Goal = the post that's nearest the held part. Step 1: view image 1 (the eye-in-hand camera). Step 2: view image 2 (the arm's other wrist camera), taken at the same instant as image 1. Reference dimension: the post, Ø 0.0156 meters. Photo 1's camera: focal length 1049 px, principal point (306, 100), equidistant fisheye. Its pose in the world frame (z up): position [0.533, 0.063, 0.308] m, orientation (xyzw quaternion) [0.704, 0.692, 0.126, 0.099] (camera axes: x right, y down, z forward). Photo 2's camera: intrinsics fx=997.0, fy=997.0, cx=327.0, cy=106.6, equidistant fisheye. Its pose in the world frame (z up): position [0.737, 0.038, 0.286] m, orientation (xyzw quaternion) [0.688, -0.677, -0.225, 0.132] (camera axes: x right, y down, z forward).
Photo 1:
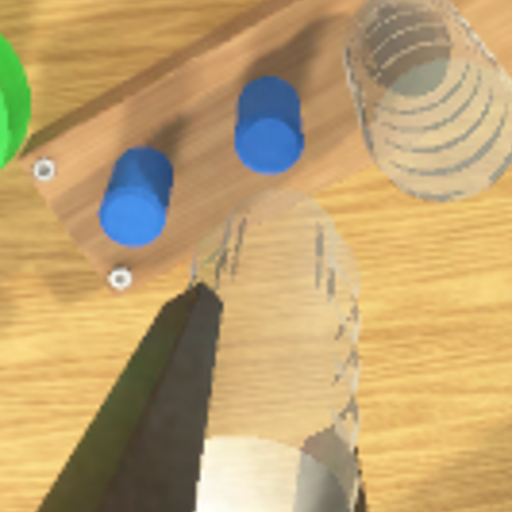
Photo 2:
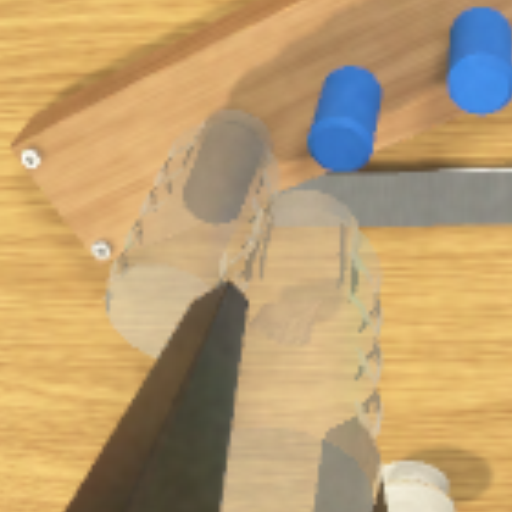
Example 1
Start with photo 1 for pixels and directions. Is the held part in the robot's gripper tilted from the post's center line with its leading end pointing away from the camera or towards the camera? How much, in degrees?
5° towards

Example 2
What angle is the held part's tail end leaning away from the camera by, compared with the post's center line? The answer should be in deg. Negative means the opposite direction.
5

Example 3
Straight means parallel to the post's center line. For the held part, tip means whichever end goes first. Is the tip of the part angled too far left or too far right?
Too far right

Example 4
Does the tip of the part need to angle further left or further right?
Further left

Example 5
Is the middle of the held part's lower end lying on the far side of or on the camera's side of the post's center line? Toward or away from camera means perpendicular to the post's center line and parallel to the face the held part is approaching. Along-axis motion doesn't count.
Far side
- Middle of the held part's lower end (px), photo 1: (280, 236)
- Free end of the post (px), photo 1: (269, 144)
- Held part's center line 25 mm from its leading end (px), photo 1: (270, 312)
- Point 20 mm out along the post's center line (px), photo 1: (270, 179)
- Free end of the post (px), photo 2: (339, 148)
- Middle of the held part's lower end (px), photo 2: (306, 236)
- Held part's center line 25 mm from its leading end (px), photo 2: (297, 308)
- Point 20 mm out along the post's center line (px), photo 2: (327, 196)
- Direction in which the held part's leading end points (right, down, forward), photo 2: [0.05, -0.40, 0.91]
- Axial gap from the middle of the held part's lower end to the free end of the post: 40 mm
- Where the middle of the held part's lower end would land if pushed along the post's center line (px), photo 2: (331, 134)
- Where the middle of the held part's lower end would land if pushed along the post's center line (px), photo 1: (277, 160)

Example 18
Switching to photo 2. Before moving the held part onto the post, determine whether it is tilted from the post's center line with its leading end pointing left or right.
Left
